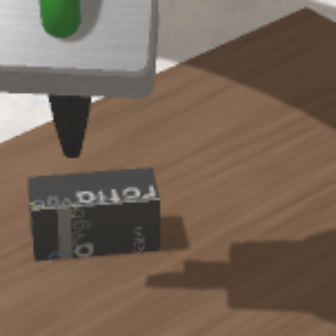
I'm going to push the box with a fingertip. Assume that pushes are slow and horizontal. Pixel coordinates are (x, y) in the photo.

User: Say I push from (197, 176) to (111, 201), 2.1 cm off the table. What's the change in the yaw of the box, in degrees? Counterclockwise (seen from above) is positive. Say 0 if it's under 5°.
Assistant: 0
